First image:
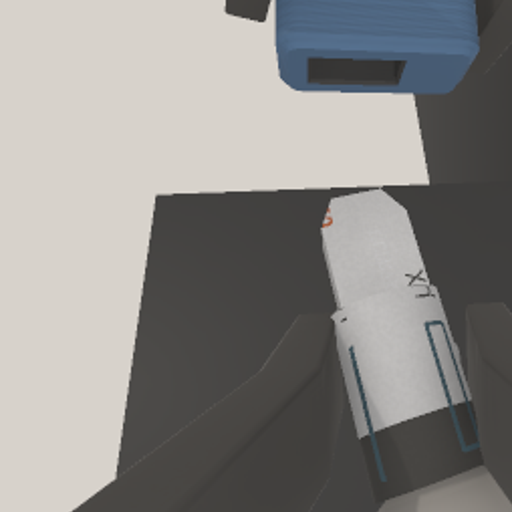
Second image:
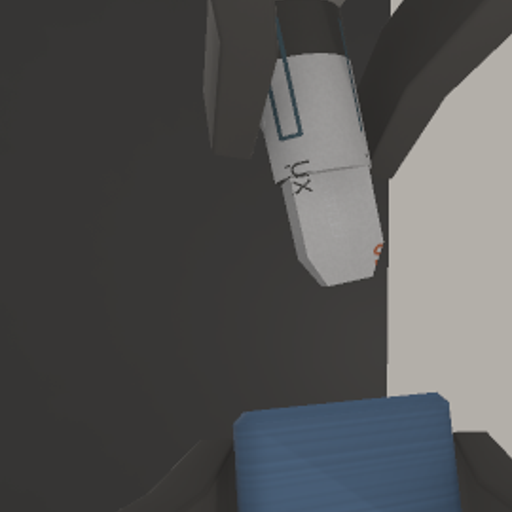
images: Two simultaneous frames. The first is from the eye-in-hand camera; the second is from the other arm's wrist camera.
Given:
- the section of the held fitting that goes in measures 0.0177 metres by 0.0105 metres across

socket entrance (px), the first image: (355, 72)
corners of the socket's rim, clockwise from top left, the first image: (311, 59), (402, 62), (395, 84), (311, 82)

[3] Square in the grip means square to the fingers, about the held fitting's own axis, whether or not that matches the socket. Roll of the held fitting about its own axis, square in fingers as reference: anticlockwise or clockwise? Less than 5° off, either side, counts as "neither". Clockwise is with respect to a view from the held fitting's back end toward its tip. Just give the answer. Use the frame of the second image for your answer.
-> clockwise
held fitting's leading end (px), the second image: (346, 281)

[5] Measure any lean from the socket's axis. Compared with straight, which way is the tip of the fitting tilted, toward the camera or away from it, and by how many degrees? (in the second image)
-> Away from the camera, 17°

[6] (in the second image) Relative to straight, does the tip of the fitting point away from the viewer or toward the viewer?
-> away

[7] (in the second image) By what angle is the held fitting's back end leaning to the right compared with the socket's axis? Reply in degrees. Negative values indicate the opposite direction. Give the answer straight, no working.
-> -7

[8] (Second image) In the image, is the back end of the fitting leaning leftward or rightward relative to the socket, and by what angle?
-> Leftward, 7°

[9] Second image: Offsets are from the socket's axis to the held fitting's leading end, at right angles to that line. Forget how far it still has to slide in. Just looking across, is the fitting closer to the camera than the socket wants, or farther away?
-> farther away

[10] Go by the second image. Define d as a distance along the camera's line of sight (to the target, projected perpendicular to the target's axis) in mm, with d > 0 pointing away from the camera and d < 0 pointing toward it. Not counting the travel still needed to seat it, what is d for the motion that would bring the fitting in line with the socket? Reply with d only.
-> -5.5
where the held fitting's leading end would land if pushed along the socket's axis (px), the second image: (357, 400)
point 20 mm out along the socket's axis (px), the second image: (352, 308)
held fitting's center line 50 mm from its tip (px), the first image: (421, 437)
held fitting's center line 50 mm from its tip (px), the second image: (298, 54)
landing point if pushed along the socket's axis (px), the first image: (350, 82)
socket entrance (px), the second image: (361, 400)
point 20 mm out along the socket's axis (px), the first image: (359, 160)
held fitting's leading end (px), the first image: (355, 200)

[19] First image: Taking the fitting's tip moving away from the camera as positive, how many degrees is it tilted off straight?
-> 13°

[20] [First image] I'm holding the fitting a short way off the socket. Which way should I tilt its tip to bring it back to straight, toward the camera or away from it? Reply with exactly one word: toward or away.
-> toward

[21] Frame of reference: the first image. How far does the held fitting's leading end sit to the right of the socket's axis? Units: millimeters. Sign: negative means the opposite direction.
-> -1.2
